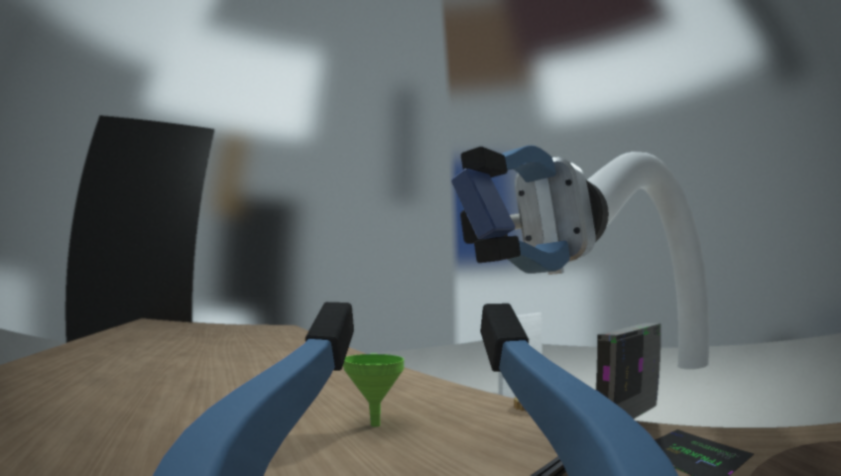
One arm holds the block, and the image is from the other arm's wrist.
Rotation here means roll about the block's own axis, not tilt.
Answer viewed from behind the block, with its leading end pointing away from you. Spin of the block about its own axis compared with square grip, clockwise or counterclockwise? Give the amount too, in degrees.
Clockwise, 19°
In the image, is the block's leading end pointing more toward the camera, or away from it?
Toward
